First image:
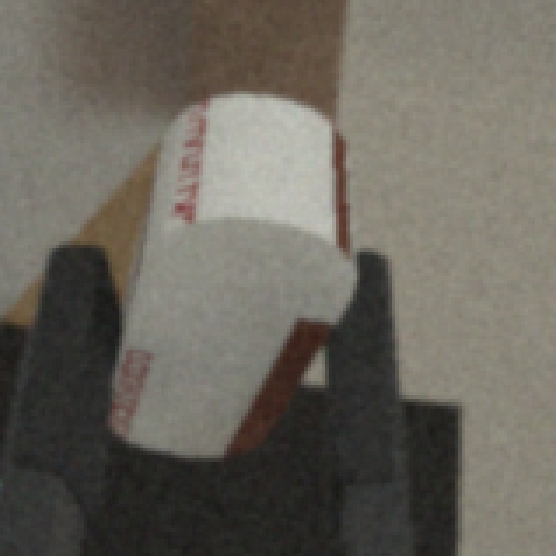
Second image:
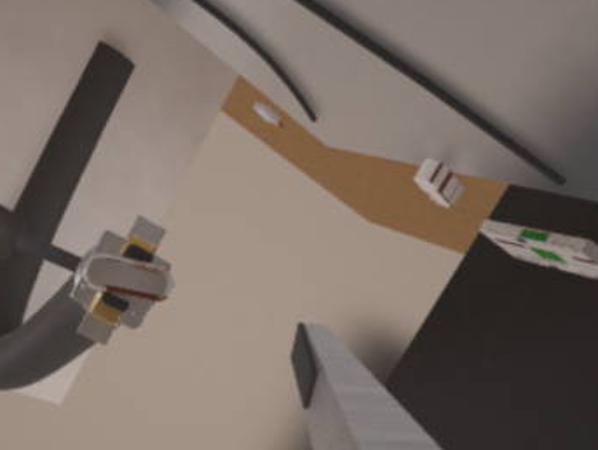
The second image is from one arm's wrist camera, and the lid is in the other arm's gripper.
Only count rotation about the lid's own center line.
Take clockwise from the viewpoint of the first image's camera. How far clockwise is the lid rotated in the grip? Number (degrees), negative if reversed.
+16
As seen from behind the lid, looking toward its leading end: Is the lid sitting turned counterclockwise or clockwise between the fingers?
clockwise
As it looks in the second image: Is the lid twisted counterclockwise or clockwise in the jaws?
counterclockwise
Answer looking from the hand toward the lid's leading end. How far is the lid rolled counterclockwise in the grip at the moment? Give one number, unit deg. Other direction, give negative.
-16
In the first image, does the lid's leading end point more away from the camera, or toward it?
away
